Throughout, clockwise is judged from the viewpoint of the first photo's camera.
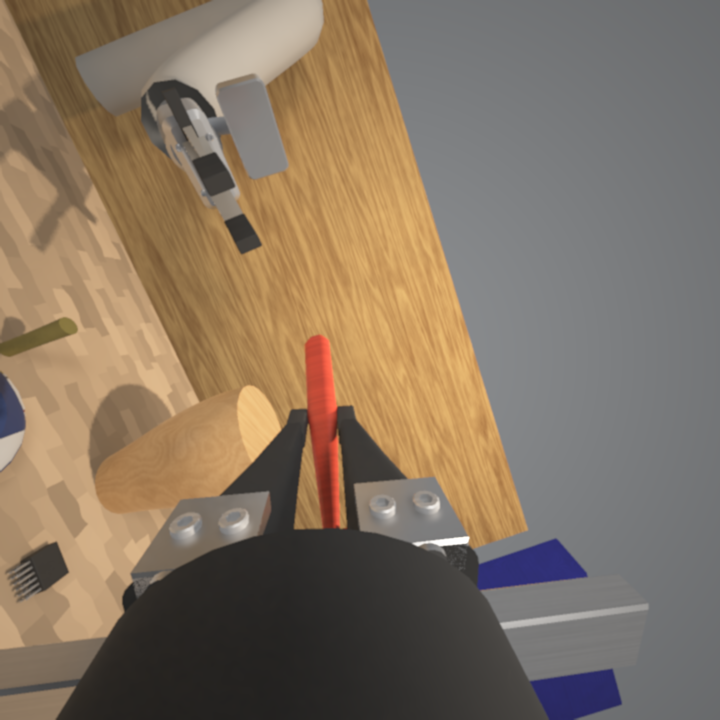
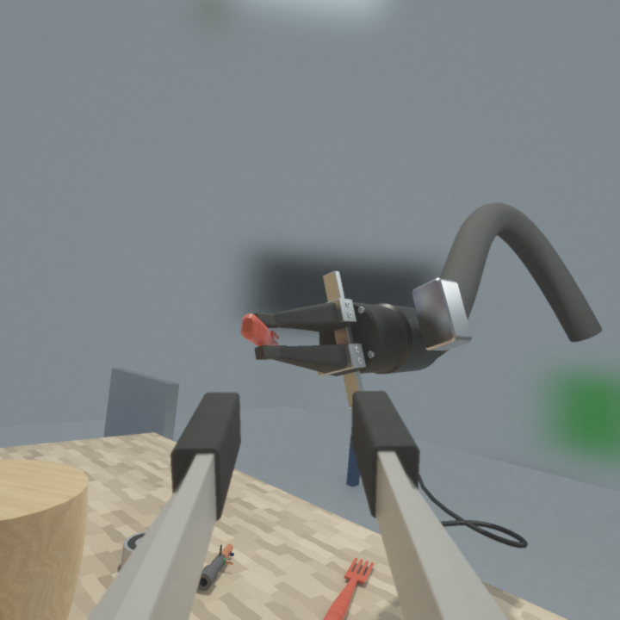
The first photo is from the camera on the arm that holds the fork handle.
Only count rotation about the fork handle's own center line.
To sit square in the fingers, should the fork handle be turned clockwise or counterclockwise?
Clockwise
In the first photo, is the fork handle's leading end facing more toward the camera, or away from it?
Away
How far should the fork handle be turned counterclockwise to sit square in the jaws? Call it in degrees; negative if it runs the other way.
-16
